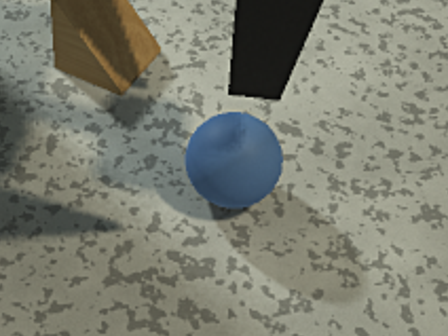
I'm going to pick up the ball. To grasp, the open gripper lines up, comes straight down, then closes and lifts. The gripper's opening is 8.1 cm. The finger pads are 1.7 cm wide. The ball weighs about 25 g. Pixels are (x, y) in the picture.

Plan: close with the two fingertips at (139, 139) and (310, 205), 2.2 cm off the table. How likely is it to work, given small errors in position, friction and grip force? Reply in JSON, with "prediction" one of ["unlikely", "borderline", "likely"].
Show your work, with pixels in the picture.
Way in: clear.
The fingers overlap it by 2.1 cm from their tips.
Width at the pads: 4.3 cm
Once gripped, the pads press on it head-on.
Weight: about 25 g
Center of mass: (233, 160), 1.0 cm horizontally from the middle of where it's gripped
The pads can hold that.
Answer: {"prediction": "likely"}
